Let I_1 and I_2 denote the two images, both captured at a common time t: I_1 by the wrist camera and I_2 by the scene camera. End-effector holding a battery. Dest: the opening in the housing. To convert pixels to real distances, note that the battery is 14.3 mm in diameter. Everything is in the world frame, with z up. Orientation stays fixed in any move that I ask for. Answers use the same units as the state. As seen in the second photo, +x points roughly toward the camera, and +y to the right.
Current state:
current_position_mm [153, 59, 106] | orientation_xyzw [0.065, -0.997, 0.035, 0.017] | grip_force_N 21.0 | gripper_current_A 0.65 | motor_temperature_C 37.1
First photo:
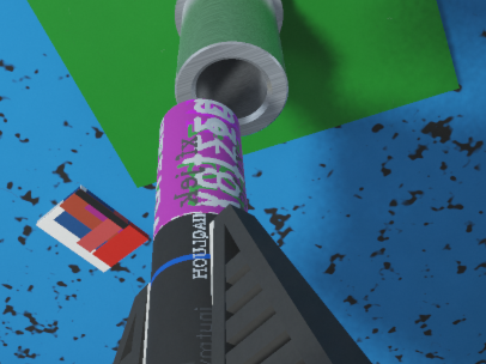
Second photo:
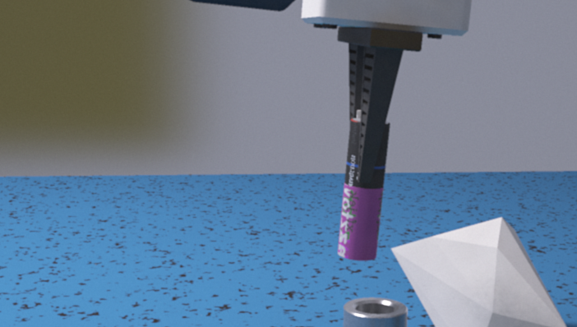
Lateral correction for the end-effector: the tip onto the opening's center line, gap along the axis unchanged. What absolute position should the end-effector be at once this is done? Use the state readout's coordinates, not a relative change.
[152, 66, 106]
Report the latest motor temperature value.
37.1 C
